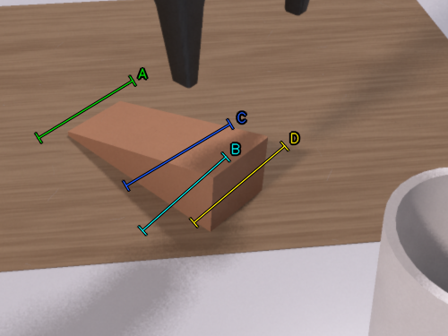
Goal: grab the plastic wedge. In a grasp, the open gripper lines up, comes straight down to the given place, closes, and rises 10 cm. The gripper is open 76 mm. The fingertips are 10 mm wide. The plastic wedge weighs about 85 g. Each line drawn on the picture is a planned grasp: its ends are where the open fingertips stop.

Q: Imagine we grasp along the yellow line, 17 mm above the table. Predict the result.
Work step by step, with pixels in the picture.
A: Open fingertips: (193, 222) and (284, 146)
Way in: clear.
The fingers overlap it by 20 mm from their tips.
Width at the pads: 41 mm
Once gripped, the pads press on it head-on.
Weight: about 85 g
Center of mass: (181, 157), 39 mm horizontally from the middle of where it's gripped
The pads can hold that.
Answer: It's held firmly, and lifts cleanly.
